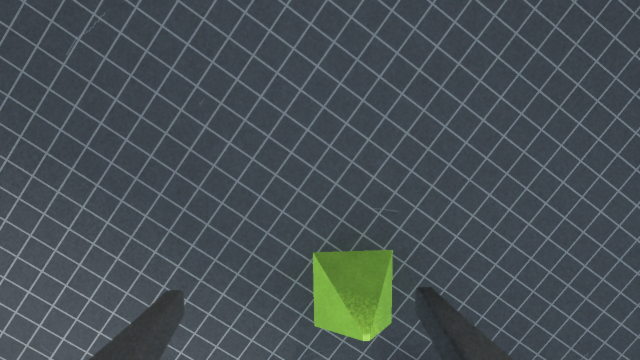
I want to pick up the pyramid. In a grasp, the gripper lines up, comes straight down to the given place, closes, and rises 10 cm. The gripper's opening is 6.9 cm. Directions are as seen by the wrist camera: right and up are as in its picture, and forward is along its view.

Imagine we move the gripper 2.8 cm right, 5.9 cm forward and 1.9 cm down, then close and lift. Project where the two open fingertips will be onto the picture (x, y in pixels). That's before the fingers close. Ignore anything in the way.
(291, 304) and (447, 302)

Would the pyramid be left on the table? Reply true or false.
false
